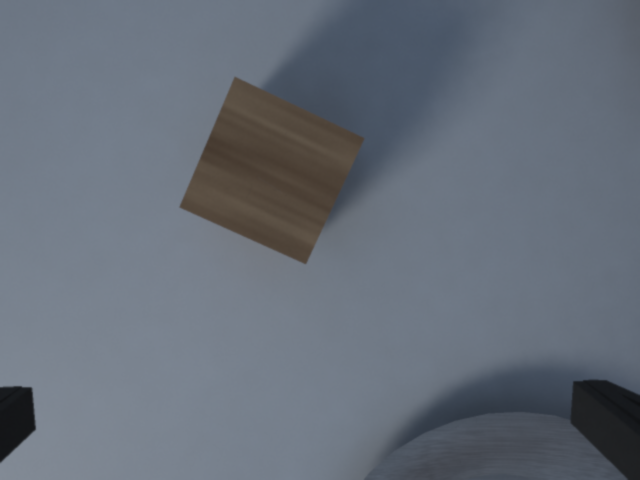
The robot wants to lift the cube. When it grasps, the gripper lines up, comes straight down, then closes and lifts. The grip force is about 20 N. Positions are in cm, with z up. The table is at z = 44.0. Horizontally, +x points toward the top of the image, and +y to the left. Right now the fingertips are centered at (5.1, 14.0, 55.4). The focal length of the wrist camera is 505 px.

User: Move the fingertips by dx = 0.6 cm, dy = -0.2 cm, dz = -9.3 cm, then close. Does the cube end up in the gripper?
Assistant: No.

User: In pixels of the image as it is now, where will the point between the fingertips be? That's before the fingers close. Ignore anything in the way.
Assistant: (314, 276)

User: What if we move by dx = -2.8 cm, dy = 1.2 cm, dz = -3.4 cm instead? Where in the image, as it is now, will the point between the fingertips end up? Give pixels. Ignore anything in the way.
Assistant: (264, 443)

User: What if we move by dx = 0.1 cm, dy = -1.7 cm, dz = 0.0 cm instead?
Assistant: (389, 400)
